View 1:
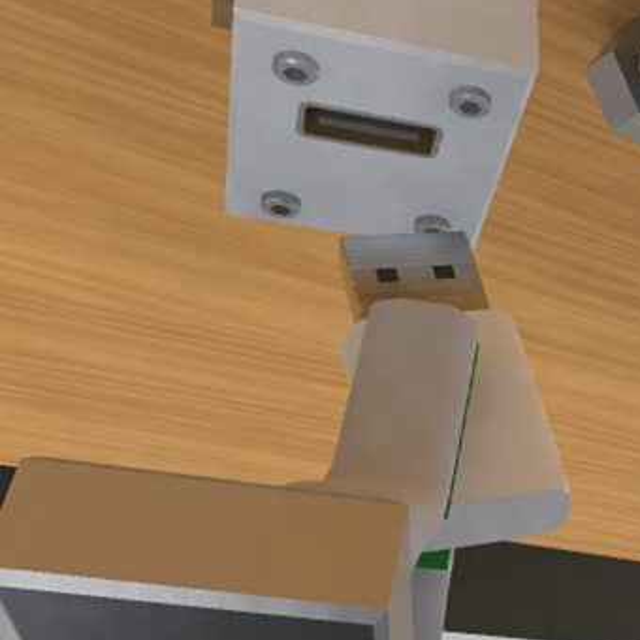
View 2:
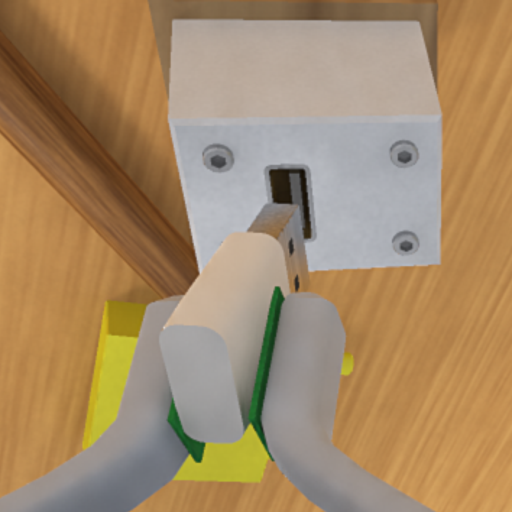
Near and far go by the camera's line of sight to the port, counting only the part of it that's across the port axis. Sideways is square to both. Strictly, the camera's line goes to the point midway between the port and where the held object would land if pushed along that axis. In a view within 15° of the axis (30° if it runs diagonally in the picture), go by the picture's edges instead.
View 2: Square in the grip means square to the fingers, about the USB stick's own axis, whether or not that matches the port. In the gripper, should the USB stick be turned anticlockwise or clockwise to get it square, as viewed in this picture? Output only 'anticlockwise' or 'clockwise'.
anticlockwise

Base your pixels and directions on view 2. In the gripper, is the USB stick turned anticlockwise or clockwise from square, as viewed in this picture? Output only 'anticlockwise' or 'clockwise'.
clockwise

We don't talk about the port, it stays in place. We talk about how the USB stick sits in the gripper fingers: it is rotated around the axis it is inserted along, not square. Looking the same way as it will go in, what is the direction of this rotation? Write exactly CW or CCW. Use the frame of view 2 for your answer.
CW

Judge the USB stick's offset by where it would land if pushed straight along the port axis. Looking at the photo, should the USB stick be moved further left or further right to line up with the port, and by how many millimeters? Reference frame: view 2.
Further right, 0.7 mm

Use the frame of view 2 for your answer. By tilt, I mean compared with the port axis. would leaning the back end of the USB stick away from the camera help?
yes

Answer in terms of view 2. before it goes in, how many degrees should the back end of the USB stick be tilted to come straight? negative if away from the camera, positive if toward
-10.9°

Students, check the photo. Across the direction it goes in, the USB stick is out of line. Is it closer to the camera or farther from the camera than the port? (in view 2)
Closer

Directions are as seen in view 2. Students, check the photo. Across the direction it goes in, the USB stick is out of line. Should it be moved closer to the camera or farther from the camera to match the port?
Farther

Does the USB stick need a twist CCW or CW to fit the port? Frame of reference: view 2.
It needs a 3.9° twist CW.

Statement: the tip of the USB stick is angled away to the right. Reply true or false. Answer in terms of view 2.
true
